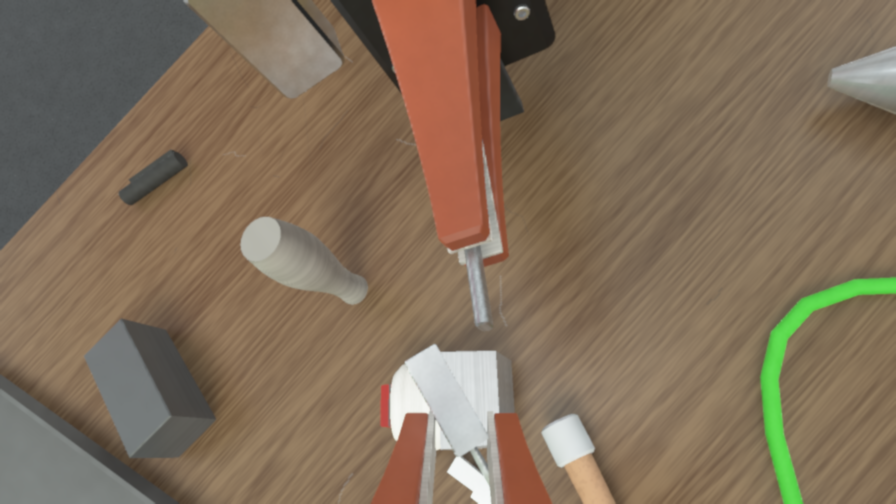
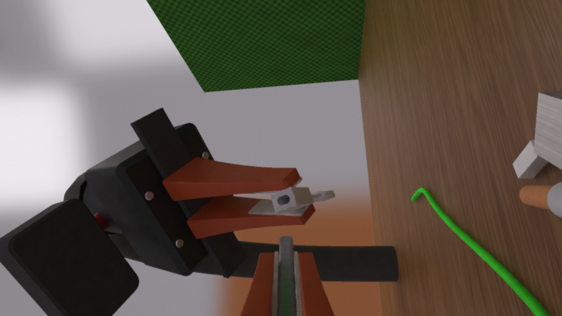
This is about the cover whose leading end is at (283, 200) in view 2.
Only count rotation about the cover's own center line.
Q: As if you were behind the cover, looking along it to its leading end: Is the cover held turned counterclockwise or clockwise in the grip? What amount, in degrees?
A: clockwise, 5 degrees
